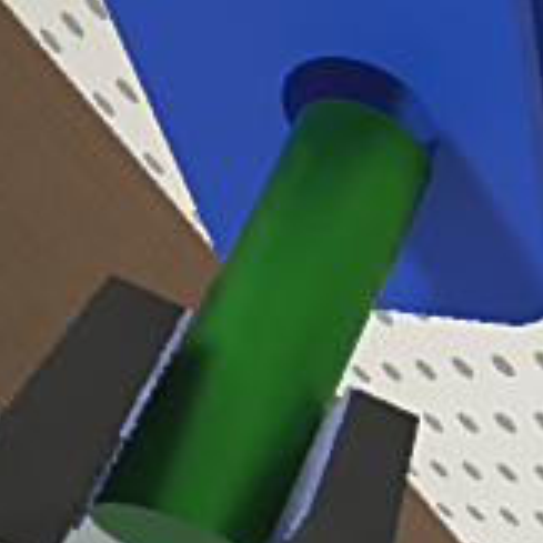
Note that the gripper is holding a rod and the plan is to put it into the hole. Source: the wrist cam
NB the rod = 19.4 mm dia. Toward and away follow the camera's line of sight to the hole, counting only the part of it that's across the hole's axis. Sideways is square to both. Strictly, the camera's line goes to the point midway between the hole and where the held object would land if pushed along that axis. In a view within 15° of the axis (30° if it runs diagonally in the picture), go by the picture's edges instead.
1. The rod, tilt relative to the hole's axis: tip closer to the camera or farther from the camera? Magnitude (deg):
Closer, 8 degrees
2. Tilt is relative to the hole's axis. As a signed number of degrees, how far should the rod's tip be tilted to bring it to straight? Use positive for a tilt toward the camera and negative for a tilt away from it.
-8°
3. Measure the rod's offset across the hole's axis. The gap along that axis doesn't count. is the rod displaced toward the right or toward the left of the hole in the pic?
toward the right
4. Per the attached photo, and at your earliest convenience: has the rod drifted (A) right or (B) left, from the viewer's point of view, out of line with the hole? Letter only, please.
A
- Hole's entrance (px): (360,121)
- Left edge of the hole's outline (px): (283,82)
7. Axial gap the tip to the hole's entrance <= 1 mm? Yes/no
No
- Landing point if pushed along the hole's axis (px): (375,127)
